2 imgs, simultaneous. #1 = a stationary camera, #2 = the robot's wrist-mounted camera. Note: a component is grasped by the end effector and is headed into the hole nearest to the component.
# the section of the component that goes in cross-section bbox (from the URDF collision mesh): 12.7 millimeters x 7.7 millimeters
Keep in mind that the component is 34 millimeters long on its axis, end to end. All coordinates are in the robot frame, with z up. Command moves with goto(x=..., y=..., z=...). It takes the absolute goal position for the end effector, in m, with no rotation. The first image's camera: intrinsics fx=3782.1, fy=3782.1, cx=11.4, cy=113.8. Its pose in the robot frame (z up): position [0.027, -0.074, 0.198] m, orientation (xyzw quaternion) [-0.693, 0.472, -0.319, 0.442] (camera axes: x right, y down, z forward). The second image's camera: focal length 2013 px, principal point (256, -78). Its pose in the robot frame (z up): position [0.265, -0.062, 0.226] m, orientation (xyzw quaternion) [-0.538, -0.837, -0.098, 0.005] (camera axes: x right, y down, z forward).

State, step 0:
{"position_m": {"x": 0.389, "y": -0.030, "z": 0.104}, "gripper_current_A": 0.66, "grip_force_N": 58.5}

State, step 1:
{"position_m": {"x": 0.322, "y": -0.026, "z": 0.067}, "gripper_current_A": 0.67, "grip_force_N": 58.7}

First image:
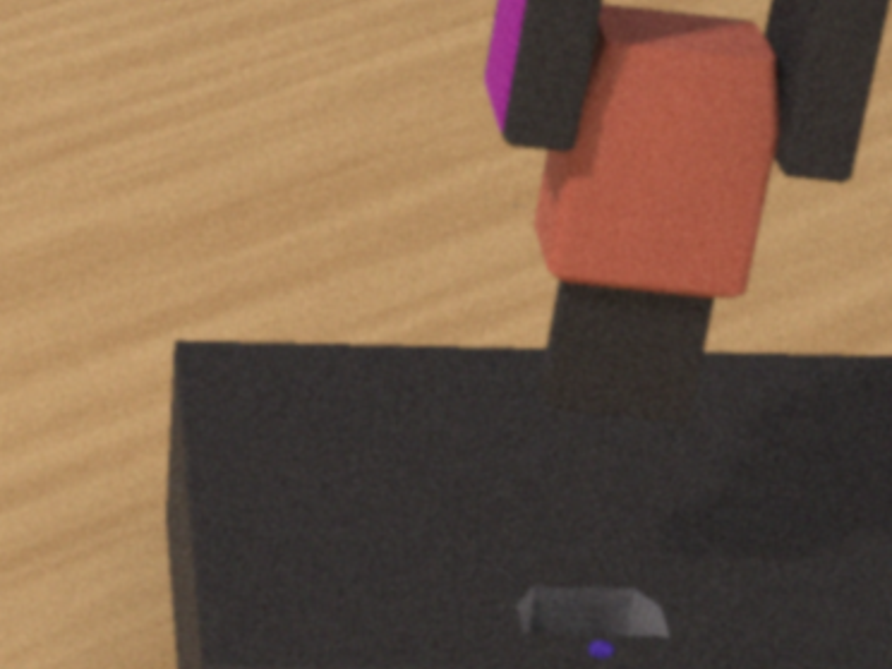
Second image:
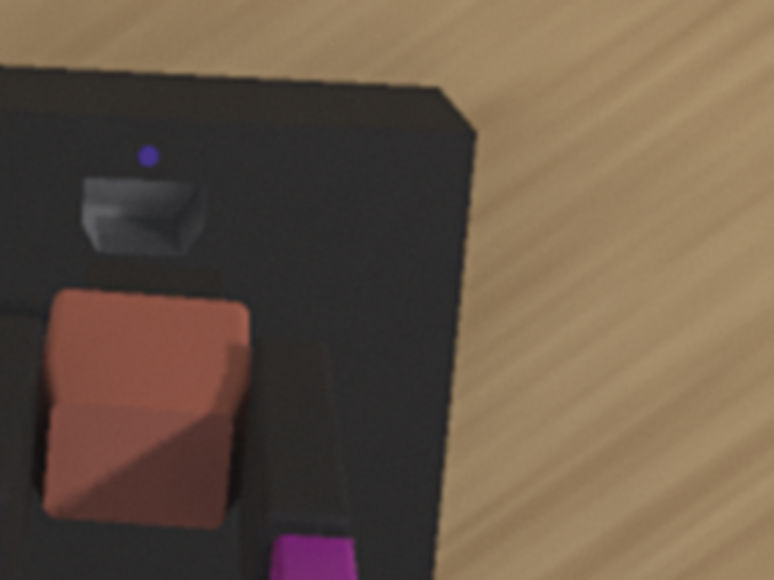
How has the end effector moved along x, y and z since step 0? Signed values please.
{"x": -0.067, "y": 0.004, "z": -0.037}

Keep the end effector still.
goto(x=0.322, y=-0.026, z=0.067)

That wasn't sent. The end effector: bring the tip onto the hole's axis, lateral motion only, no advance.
goto(x=0.320, y=-0.026, z=0.067)

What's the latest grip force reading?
58.7 N
